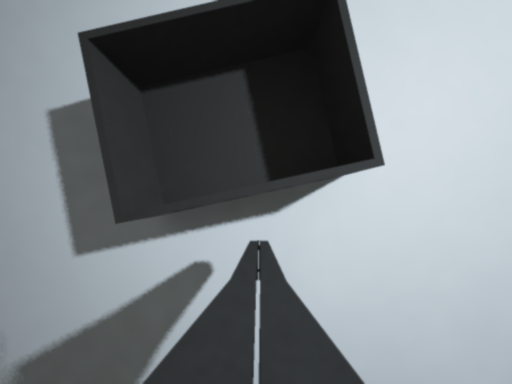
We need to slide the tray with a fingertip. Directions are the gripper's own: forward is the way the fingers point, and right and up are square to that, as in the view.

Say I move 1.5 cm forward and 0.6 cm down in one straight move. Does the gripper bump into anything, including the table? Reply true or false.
false

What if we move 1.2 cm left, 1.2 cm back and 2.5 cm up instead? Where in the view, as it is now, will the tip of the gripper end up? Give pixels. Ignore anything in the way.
(232, 212)

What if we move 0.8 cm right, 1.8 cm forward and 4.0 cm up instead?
(275, 164)
